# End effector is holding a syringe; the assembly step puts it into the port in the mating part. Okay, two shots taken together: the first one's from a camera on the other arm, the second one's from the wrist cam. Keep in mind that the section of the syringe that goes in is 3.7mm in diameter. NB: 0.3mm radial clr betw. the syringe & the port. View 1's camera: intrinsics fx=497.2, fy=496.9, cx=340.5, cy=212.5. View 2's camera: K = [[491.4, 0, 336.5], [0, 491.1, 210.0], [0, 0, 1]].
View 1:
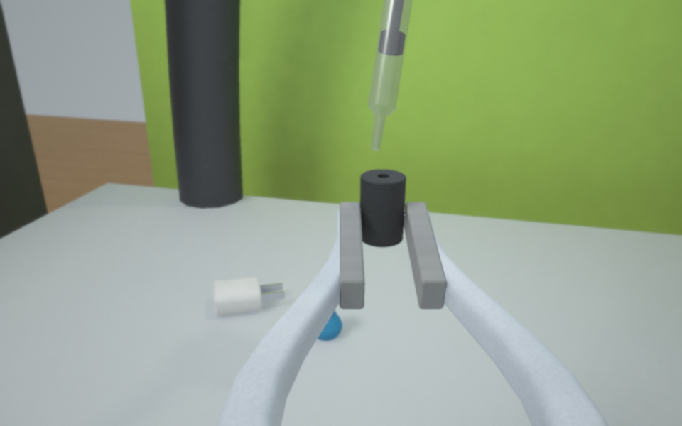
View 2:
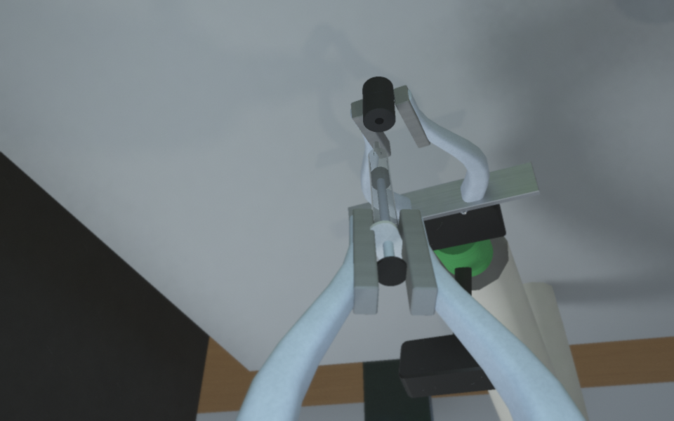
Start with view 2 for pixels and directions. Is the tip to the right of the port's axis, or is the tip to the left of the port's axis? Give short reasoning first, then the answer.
Tip at [376, 144], port at [379, 121]
Gap along the axis ≈ 10.6 mm
Pushed straight in, it lands at [375, 128]
Its miss has a component of 3.8 px to the left
Scale that way ≈ 2.04 px/mm
Offset = 3.8 / 2.04 = 1.9 mm
=> Left

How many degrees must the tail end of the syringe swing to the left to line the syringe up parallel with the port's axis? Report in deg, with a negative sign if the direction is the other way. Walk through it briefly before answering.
Tip at [376, 144]
50 mm back along its center line: [382, 195]
If it were straight, that would be at [379, 229]
The difference has a component of 4.0 px to the right
At about 2.44 px/mm, that's 4.0 / 2.44 = 1.6 mm
Its tail end leans asin(1.6 / 50) = 2° that way, so its tip points to the left
=> 2

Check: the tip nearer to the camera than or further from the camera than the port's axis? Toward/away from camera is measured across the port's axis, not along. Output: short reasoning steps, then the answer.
View 2: tip at [376, 144], port at [379, 121]
View 1: tip at [375, 149], port at [383, 175]
Let g be the gap along the axis, d the offset away from view 2's camera, and s the offset to the right in view 2
s ≈ -1.9 mm
In view 2 it looks 10.8 mm out along the axis: 0.69 g + 0.72 d = 10.8
In view 1 it looks 8.7 mm out along the axis: 0.95 g - 0.31 d - 0.07 s = 8.7
Solving: g = 10.6 mm, d = 4.8 mm
=> Further

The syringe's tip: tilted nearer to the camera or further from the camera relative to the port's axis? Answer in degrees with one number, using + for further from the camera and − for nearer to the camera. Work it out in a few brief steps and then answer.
If it were straight, the syringe would be seen about 46° from end-on
It's seen about 24° from end-on
Its tail end leans 46 - 24 = 22° nearer to the camera, so its tip points further from the camera
=> 22
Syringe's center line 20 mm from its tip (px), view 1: [384, 89]
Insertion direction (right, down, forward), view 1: [0.00, 0.92, 0.39]
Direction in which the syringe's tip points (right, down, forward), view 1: [-0.15, 0.99, 0.04]
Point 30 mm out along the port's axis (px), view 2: [381, 167]
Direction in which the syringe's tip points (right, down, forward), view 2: [0.02, -0.53, 0.85]
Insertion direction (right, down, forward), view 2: [0.02, -0.81, 0.59]
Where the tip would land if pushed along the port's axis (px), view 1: [374, 179]
